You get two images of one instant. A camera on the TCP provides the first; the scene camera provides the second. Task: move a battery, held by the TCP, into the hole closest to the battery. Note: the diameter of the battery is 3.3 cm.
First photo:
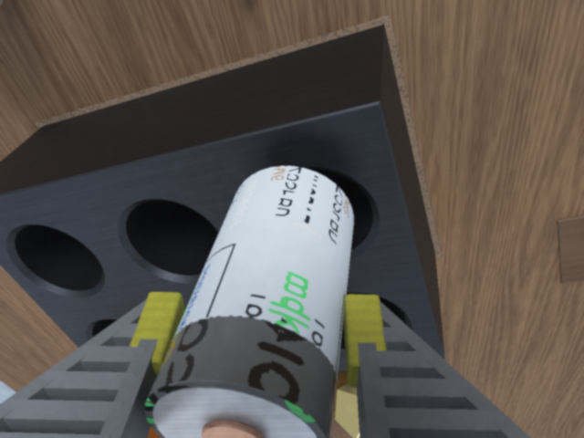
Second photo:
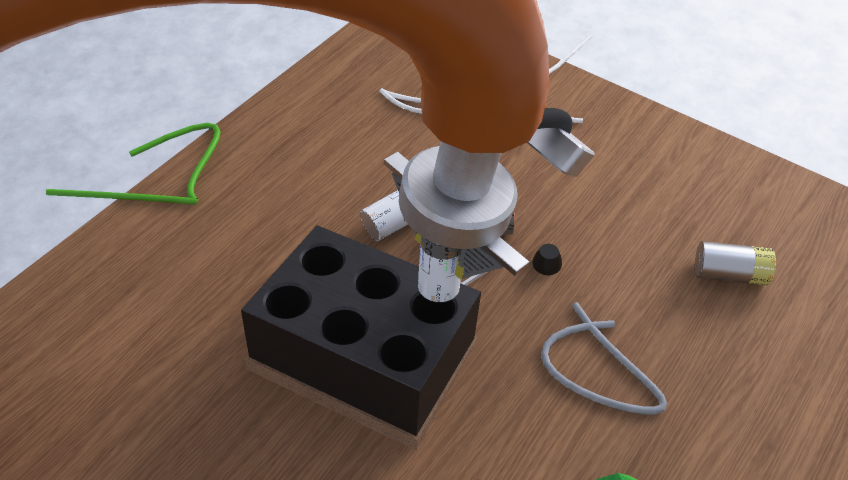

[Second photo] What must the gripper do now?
Shift the battery 2.5 mm left and 10.6 mm toward the camera. Then guide it straight in.
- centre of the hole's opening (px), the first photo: [315, 220]
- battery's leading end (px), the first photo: [292, 216]
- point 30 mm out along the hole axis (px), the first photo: [300, 294]
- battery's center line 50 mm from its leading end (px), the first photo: [249, 379]
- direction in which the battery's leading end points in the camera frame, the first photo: [0.17, -0.63, 0.76]
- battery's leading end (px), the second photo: [438, 286]
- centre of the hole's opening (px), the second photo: [433, 305]
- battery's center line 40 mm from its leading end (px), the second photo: [441, 251]
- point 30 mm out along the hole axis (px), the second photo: [436, 279]
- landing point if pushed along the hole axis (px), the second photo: [437, 295]
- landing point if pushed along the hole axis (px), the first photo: [299, 192]

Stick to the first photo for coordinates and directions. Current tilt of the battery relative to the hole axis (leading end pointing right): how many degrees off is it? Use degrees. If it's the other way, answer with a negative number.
0

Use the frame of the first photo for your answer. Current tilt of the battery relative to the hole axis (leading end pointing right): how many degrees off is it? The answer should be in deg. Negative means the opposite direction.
0
